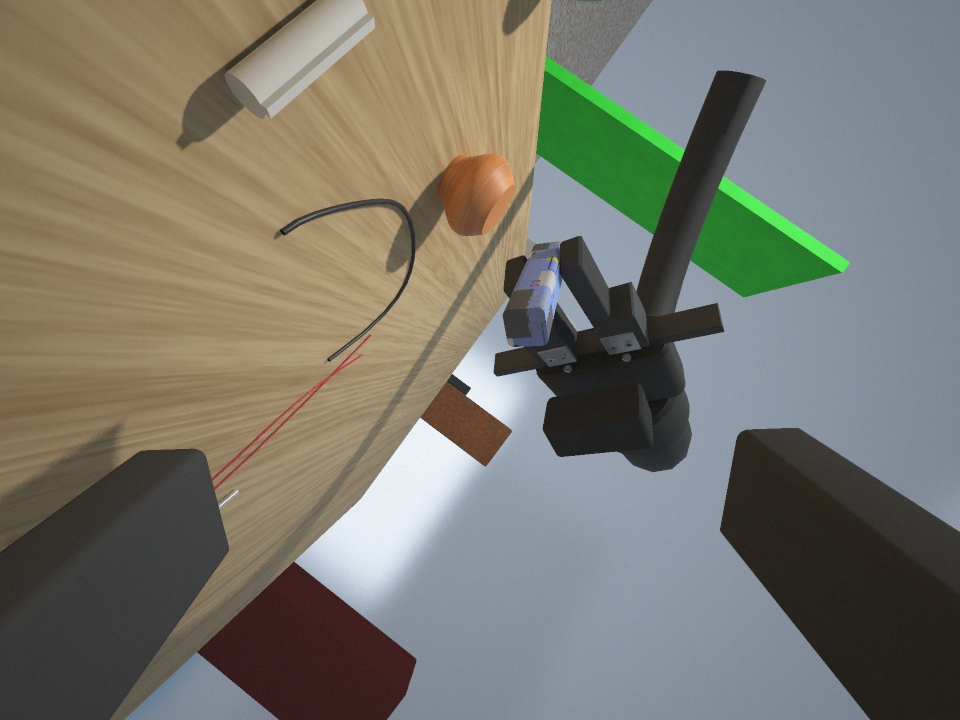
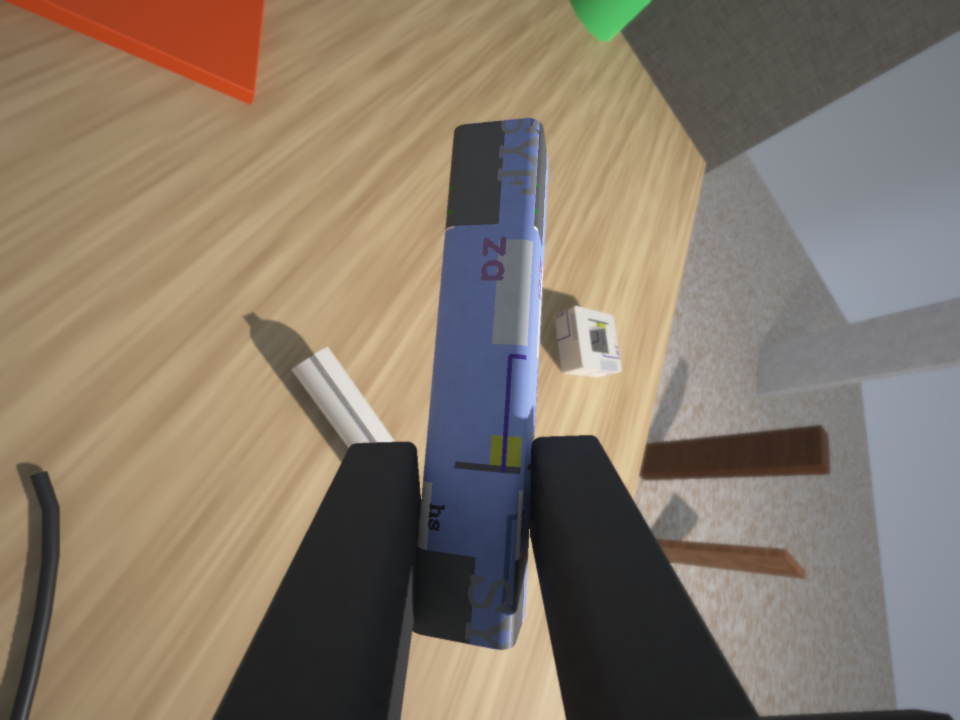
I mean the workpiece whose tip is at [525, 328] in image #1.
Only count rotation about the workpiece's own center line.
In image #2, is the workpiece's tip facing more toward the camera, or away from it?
Away
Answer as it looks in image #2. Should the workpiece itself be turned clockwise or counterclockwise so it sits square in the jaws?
Clockwise
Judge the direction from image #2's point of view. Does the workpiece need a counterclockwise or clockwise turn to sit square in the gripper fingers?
Clockwise
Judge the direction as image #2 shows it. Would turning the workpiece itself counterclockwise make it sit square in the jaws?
No
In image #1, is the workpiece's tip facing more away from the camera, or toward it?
Toward
